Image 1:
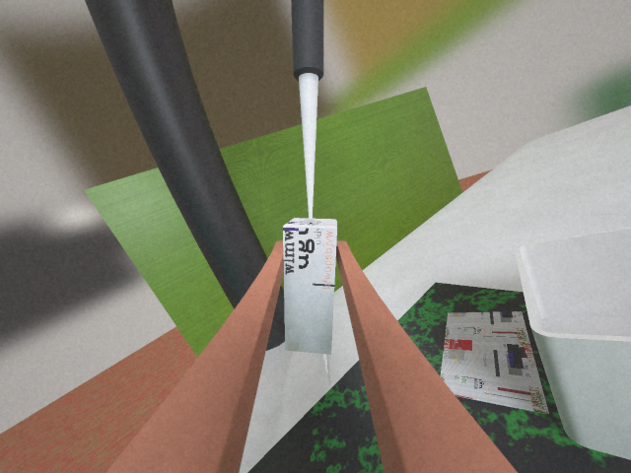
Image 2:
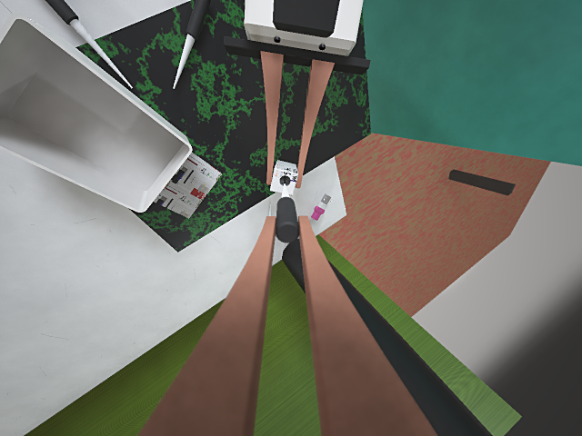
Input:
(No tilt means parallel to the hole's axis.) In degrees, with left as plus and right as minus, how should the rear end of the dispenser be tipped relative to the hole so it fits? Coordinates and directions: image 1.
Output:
-2°
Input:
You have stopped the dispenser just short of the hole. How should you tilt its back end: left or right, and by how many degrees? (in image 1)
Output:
Right, 2°
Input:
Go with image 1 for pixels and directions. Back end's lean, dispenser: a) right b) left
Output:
b
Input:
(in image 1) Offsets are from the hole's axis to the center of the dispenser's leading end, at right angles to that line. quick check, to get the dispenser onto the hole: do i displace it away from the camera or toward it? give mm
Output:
toward the camera, 2.9 mm
